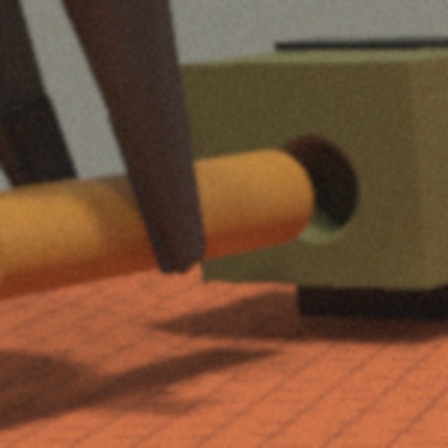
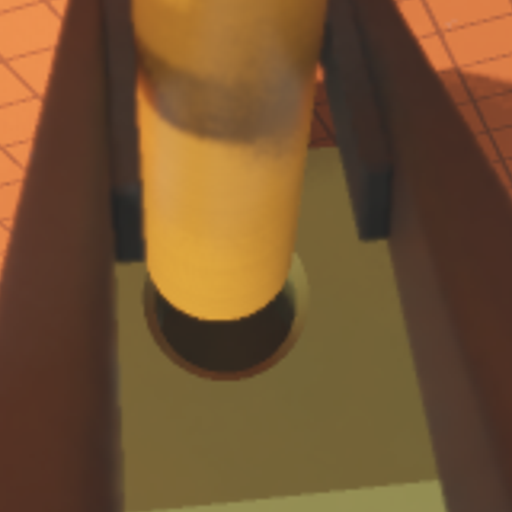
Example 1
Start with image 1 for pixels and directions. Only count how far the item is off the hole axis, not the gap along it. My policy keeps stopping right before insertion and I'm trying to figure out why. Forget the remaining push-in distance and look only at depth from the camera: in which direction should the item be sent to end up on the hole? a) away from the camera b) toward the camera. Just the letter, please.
a
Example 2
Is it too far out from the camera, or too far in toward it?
Too far in toward the camera, 1 mm.
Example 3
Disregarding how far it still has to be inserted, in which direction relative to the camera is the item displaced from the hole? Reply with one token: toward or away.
toward
